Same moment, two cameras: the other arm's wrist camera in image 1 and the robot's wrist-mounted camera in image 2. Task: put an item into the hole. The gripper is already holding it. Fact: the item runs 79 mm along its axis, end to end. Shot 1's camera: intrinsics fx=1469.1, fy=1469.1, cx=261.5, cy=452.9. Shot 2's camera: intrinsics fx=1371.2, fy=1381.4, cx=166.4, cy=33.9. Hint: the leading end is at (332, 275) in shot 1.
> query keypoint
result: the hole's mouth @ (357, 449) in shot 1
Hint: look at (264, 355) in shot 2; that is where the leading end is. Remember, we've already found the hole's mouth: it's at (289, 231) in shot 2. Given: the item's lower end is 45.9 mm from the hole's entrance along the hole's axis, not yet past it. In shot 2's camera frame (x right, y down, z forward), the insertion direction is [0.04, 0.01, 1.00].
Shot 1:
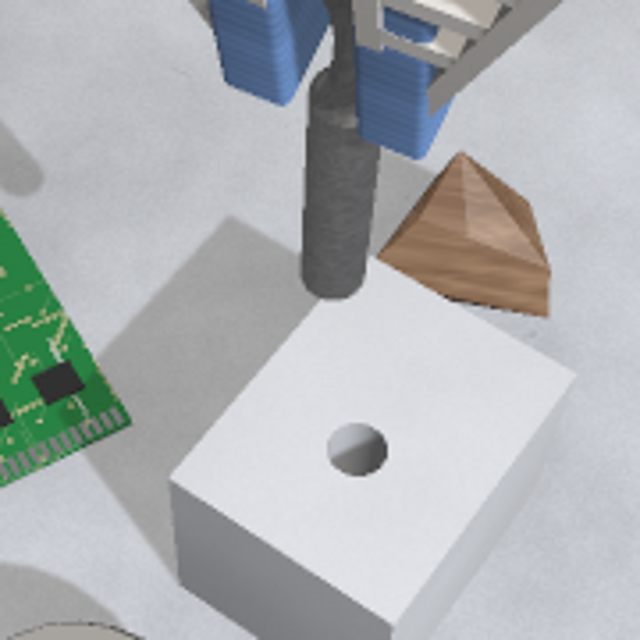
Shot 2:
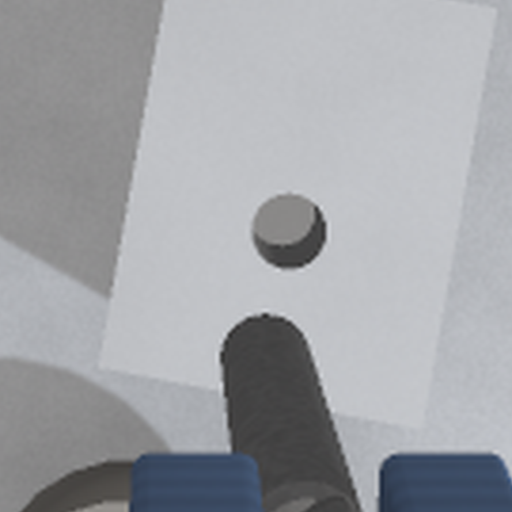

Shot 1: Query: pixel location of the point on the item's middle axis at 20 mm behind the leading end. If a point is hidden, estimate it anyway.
(340, 181)
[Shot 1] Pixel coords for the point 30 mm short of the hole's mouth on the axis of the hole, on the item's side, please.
(372, 335)
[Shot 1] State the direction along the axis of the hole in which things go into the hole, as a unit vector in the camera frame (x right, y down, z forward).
[-0.01, 0.48, 0.87]
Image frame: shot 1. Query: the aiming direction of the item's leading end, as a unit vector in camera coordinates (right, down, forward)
[0.00, 0.39, 0.92]
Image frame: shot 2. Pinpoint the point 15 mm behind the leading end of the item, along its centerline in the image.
(278, 420)
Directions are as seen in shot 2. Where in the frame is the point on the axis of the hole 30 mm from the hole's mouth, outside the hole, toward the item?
(304, 272)
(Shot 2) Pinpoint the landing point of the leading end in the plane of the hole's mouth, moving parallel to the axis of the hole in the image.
(251, 268)
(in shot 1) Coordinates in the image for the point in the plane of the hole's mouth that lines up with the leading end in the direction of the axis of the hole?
(317, 461)
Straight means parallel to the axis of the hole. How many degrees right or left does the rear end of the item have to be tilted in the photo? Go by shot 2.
2.2° left.
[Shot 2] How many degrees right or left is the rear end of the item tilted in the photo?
2.2° right.
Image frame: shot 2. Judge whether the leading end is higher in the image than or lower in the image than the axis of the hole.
lower
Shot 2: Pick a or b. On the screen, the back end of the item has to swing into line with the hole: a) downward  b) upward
b
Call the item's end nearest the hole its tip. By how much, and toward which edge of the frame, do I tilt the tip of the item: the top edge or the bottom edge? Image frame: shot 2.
5.7° toward the bottom edge
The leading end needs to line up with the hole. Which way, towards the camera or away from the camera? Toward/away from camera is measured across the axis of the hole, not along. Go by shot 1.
away
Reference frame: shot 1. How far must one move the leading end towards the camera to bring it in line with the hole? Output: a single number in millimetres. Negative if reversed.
-2.8
